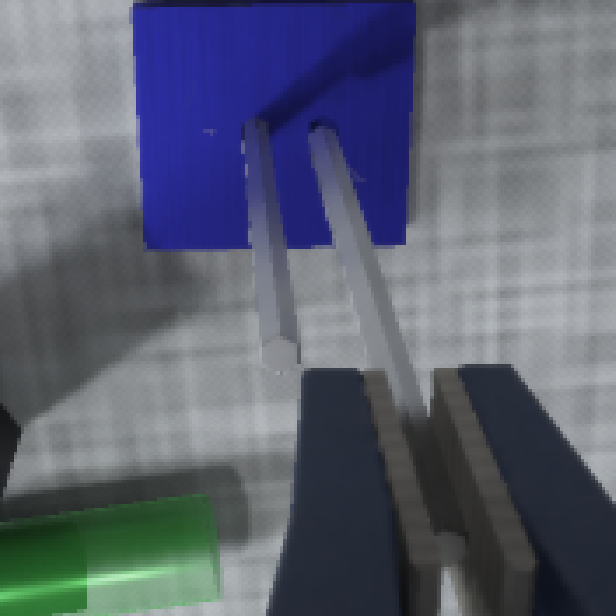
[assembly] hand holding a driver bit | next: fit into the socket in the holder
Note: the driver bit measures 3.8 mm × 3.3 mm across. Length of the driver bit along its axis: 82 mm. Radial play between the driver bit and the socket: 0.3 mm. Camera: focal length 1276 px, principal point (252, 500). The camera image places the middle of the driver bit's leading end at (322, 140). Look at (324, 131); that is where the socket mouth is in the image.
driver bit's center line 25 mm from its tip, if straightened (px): (339, 198)
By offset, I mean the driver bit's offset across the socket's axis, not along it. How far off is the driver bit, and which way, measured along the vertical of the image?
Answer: 3.3 mm toward the top
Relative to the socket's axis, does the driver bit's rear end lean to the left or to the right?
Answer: right
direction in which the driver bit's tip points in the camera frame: [-0.06, -0.57, 0.82]
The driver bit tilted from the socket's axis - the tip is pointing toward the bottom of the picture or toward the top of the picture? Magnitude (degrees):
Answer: 6 degrees up
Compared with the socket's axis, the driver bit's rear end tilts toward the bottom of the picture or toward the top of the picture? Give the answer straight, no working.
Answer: down
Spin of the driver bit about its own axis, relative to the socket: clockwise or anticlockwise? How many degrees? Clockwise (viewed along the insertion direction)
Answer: Hard to tell from this view: somewhere between 3 degrees anticlockwise and 32 degrees anticlockwise. I'd look again from closer, or from another side.
